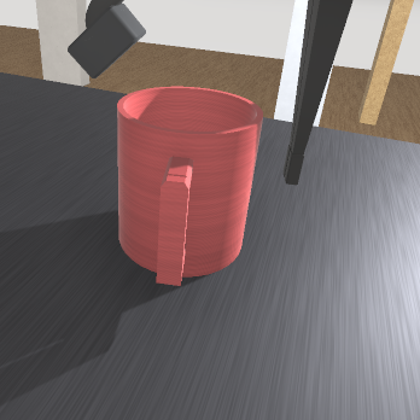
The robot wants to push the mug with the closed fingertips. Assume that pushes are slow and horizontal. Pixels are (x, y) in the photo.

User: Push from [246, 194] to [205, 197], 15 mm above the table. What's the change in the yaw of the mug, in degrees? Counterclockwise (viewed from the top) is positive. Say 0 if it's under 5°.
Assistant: 13
